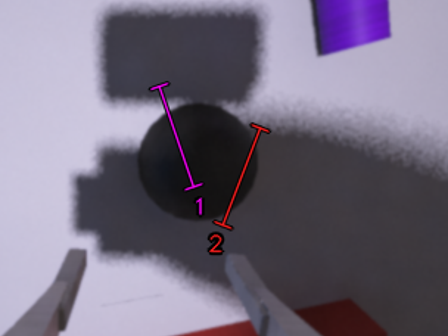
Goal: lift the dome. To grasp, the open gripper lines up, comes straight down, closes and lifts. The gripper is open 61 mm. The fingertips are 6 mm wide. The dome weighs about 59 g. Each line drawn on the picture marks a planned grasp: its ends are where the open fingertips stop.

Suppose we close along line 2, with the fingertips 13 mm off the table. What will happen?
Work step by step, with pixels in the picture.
Open fingertips: (222, 225) and (260, 128)
Way in: clear.
The fingers overlap it by 15 mm from their tips.
They meet a corner or a slope.
That's too steep for friction to hold.
Answer: It slips out as the fingers close.
